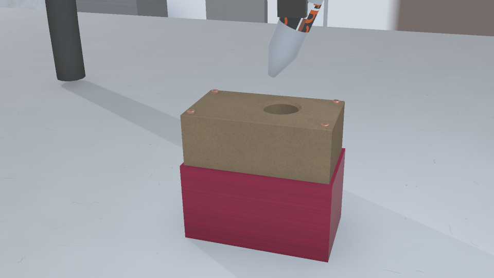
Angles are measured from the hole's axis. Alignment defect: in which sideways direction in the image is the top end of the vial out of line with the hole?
Right
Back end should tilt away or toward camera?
away
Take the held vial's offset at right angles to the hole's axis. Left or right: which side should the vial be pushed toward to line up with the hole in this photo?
right
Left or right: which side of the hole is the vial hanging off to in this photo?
left
